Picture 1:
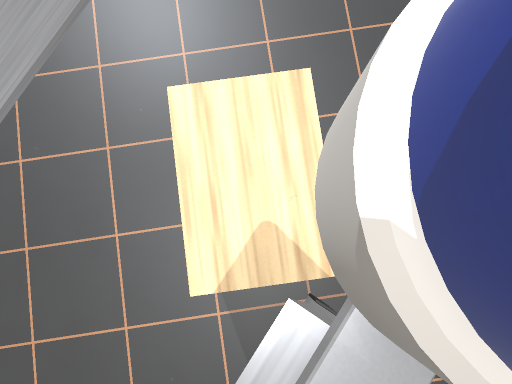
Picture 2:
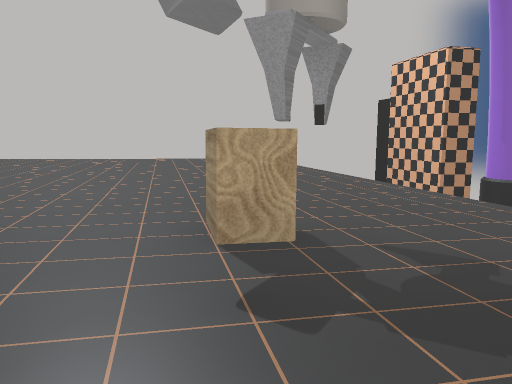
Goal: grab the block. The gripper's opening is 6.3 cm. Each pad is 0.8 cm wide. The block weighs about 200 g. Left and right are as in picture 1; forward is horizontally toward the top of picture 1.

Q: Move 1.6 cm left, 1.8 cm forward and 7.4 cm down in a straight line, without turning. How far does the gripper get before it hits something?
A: About 1.5 cm
